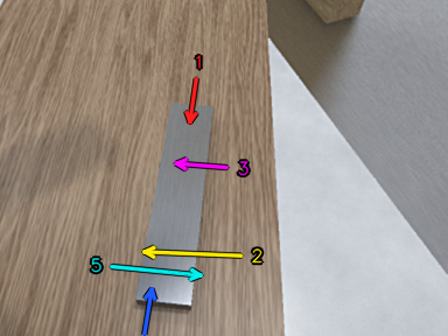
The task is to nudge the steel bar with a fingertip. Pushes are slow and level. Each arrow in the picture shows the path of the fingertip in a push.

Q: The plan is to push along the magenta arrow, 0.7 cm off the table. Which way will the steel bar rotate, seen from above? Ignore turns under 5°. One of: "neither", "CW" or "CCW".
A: CCW
